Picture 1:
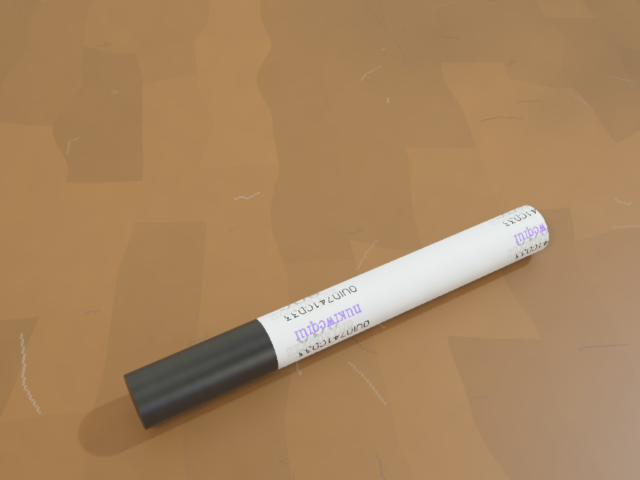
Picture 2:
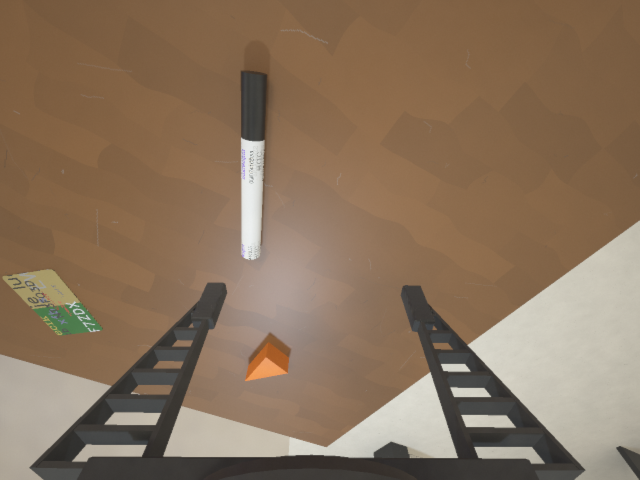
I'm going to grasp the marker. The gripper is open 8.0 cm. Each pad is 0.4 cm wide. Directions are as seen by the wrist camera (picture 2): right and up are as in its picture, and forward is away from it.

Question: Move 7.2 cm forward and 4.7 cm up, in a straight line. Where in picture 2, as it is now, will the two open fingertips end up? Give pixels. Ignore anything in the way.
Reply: (258, 203) and (373, 205)

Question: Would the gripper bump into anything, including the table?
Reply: No

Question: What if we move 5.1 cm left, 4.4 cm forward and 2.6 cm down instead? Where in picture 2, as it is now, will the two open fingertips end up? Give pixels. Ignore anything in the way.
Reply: (163, 319) and (296, 320)

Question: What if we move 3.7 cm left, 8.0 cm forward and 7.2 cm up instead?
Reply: (210, 170) and (321, 172)

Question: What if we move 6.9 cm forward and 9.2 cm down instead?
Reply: (257, 406) and (374, 406)

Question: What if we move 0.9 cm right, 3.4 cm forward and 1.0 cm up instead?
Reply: (261, 260) and (401, 262)

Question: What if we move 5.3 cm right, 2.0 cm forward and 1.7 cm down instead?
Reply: (339, 314) and (490, 316)

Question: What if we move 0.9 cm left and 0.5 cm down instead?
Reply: (207, 299) and (382, 301)

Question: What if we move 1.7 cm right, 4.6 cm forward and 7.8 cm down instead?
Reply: (277, 403) and (408, 404)

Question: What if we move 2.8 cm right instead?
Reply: (288, 287) and (462, 289)
